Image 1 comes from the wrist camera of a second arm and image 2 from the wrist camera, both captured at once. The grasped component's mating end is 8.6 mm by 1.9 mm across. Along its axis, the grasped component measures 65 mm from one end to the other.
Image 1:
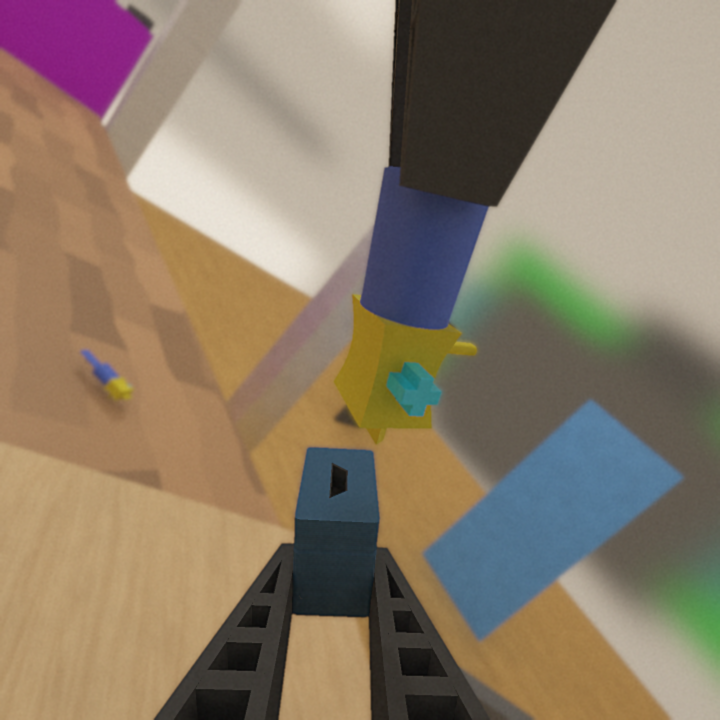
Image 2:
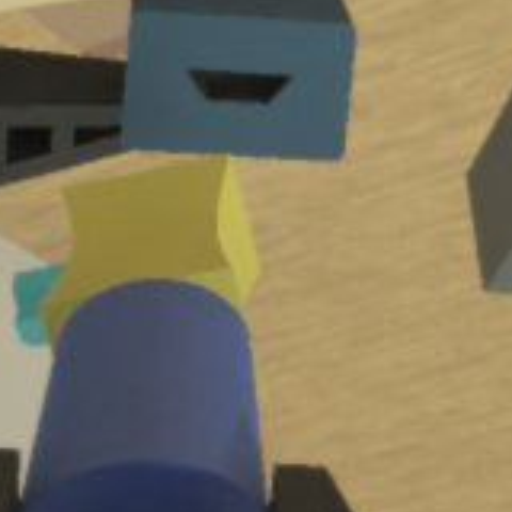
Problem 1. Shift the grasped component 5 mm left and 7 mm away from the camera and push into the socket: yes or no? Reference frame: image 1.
No. Tilt the grasped component's back end 8° left, pivoting on its tip. Roll it 18° clockwise, as seen from its back end. Then make that move, and guide it straight in.
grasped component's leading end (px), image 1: (372, 431)
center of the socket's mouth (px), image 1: (339, 479)
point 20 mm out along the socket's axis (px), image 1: (345, 387)
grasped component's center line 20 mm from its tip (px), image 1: (401, 321)
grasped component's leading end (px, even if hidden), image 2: (164, 194)
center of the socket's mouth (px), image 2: (238, 87)
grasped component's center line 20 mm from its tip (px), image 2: (154, 340)
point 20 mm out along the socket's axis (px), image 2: (249, 169)
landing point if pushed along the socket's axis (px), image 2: (164, 129)
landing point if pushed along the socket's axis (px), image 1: (365, 505)

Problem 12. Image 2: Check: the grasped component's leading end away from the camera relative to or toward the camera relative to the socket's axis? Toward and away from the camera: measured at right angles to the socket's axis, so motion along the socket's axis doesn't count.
away

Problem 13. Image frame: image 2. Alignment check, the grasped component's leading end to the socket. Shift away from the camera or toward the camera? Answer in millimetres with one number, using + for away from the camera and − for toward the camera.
-4

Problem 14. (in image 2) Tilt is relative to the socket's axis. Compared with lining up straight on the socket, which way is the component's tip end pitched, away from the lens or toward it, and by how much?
Toward the lens, 8°

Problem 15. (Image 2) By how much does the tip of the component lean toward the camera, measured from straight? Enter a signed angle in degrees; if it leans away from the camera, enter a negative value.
8°

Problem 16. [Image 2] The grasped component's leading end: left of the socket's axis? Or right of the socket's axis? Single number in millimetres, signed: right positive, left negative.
-8

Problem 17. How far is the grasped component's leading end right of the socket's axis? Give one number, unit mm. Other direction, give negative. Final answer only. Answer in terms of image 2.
-8
